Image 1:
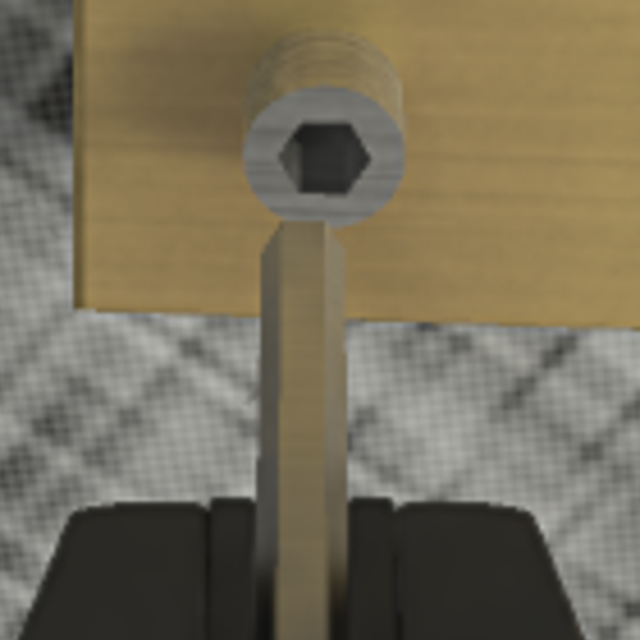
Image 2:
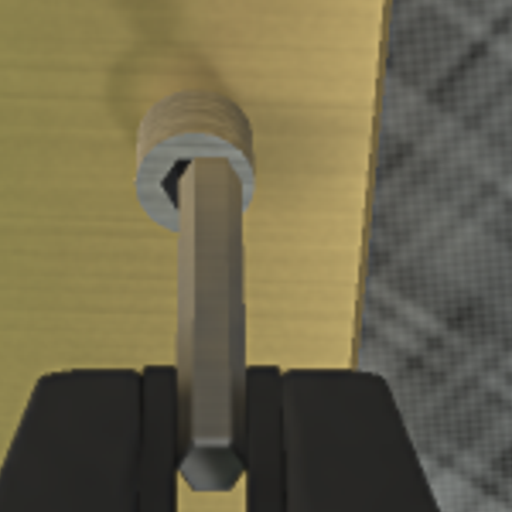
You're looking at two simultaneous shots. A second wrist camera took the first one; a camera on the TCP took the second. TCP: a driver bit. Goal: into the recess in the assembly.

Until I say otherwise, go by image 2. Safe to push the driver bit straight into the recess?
Not yet. Swing the driver bit's back end 3° to the far side, pivoting on its tip. Turn it 2° clockwise, as seen from its back end. Shift the driver bit 1.0 mm left and 2.7 mm to the far side. Then push it straight in.
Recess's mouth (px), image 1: [324, 158]
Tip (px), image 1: [303, 247]
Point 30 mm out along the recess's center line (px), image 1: [328, 532]
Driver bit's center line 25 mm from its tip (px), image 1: [301, 589]
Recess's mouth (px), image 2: [194, 184]
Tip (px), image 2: [210, 178]
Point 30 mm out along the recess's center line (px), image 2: [191, 468]
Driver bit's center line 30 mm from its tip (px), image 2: [211, 450]
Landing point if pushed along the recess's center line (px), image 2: [210, 148]
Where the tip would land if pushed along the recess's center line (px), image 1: [303, 207]
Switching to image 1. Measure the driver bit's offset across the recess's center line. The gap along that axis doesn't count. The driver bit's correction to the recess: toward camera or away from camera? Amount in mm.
Toward camera, 2.7 mm.
